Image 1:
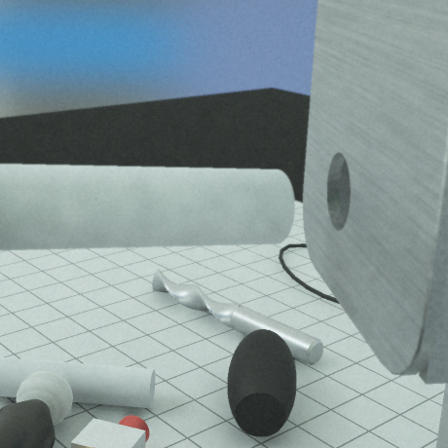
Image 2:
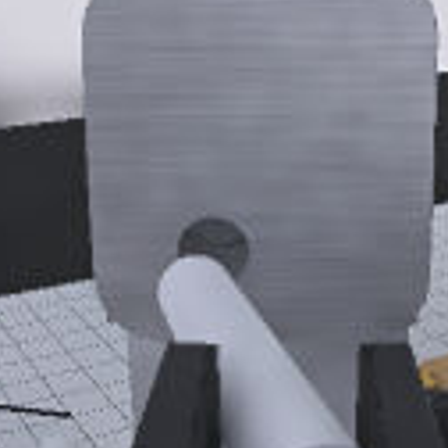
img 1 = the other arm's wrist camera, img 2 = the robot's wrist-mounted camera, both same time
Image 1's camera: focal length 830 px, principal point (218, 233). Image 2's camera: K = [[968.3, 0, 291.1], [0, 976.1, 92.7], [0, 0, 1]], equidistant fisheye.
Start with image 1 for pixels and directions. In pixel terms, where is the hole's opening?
(338, 191)

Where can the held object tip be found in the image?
(275, 206)

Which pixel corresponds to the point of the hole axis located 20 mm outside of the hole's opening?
(245, 192)

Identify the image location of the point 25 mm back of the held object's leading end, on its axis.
(167, 207)

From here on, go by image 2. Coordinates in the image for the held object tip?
(195, 291)

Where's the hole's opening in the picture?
(213, 252)

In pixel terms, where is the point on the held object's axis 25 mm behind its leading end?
(217, 329)

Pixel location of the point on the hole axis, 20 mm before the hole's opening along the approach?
(205, 286)

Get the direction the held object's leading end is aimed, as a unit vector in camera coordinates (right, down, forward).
[-0.26, -0.10, 0.96]

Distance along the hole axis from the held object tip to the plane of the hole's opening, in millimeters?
12.5 mm

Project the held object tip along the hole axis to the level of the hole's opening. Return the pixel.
(200, 269)

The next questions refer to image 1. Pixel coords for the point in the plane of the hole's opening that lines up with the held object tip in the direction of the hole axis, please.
(332, 206)

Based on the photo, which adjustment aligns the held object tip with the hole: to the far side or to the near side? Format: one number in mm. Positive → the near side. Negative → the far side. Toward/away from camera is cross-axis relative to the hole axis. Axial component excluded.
+4.2

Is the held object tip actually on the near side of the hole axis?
No

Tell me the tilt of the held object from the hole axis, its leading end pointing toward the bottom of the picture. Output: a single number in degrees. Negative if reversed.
0

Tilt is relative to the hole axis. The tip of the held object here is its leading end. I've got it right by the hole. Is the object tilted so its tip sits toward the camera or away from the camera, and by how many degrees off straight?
Tip away from the camera, 16°

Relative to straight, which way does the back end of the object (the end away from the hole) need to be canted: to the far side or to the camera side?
Far side

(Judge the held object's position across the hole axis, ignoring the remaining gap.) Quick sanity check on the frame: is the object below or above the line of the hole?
Below

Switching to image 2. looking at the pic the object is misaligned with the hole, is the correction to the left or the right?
to the right

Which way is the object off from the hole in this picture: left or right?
left
